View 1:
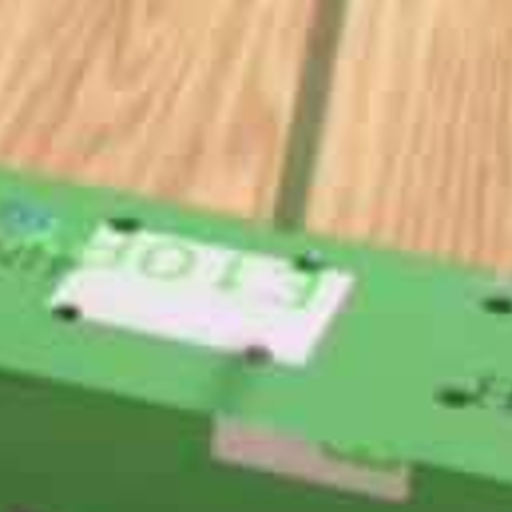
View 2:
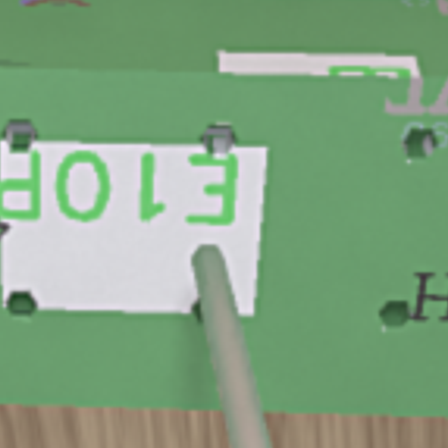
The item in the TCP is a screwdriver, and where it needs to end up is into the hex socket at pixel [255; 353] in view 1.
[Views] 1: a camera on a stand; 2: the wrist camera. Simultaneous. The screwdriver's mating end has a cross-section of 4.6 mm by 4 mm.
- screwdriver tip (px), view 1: [285, 227]
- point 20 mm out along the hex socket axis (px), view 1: [267, 223]
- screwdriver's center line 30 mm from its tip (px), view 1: [323, 40]
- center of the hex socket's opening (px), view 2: [207, 310]
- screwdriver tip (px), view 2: [207, 256]
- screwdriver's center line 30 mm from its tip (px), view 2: [236, 385]
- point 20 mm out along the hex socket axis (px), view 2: [210, 386]
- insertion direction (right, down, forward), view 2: [0.06, -0.62, 0.79]
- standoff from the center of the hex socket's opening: 11.4 mm
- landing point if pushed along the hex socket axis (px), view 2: [205, 215]
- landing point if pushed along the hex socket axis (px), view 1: [278, 299]
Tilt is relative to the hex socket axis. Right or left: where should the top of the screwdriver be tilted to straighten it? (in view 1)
left
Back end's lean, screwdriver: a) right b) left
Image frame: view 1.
a
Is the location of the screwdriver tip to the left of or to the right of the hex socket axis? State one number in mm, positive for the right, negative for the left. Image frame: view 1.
2.5
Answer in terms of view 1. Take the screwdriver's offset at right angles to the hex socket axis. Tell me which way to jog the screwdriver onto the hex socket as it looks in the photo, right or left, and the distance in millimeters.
Left, 2.5 millimeters
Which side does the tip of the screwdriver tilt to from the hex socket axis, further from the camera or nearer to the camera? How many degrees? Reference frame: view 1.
further, 3°
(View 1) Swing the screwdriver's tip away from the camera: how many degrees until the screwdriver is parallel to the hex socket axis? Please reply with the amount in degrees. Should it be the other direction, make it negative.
-3
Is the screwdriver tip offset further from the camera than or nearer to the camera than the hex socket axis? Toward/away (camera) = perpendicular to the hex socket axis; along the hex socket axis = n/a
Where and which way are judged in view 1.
further
